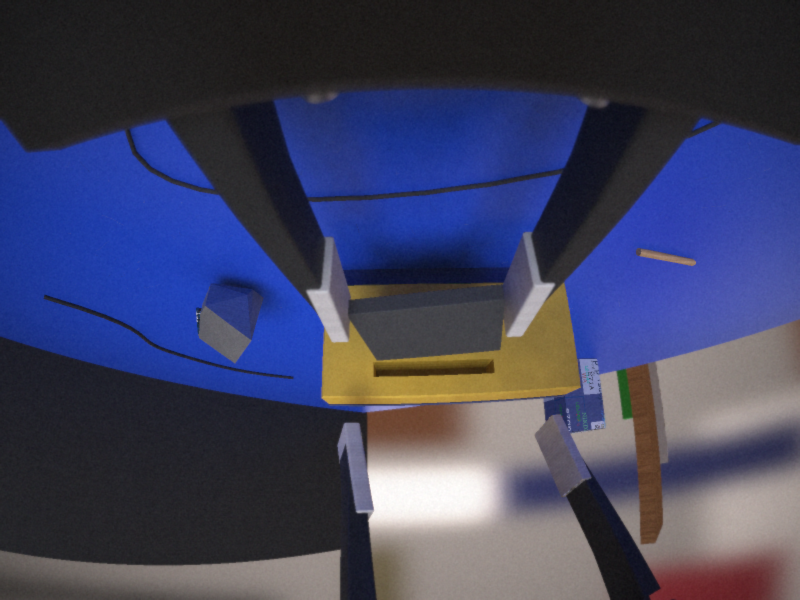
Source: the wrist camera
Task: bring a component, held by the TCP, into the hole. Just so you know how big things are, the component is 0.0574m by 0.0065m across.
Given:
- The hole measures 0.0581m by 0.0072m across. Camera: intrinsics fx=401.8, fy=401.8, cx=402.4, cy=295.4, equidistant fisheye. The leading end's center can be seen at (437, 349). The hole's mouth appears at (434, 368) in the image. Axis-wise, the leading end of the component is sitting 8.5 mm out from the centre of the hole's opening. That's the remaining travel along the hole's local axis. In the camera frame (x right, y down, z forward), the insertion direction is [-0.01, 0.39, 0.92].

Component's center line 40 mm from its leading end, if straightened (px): (447, 321)
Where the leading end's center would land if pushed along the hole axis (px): (436, 354)
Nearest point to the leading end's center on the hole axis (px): (436, 364)

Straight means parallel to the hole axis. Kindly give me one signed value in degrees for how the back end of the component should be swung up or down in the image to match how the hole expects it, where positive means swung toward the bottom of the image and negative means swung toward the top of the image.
+7°

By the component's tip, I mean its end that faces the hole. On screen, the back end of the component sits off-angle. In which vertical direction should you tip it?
Down

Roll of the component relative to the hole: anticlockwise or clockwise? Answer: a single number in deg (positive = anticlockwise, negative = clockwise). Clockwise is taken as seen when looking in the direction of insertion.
0

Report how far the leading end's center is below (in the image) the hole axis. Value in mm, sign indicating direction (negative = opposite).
-6.9
